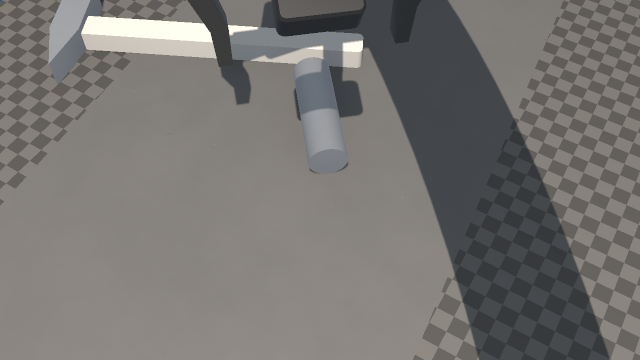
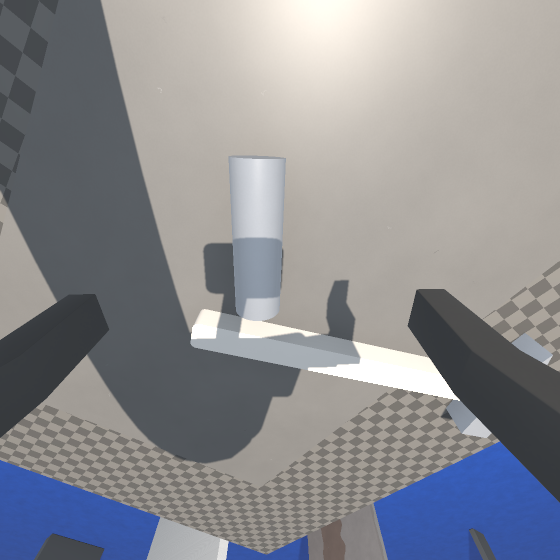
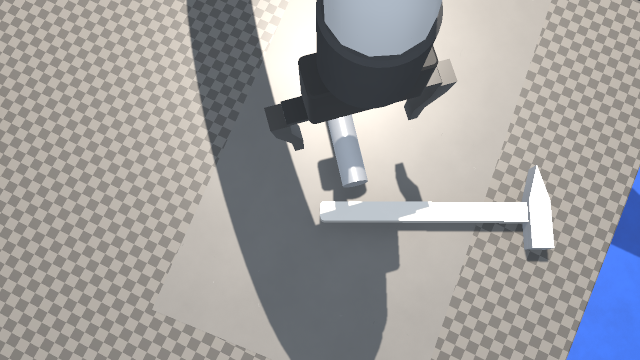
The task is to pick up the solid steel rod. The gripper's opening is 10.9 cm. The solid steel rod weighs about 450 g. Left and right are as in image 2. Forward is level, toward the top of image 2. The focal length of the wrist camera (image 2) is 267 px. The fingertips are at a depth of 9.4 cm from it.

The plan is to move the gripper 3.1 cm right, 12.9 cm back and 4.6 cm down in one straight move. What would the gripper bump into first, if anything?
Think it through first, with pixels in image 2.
Path of the gripper's tip: [255, 310] to [311, 423]
Height above the table: 8.3 cm to 3.7 cm
Nothing is in the way.
Answer: Nothing
